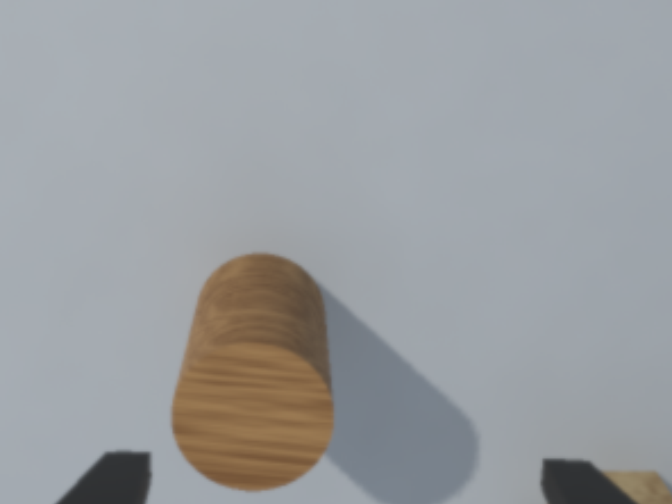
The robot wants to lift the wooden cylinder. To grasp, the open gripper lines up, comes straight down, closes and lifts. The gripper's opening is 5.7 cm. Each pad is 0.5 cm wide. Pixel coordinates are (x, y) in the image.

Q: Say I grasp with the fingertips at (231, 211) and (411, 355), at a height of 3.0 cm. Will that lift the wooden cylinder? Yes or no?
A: No
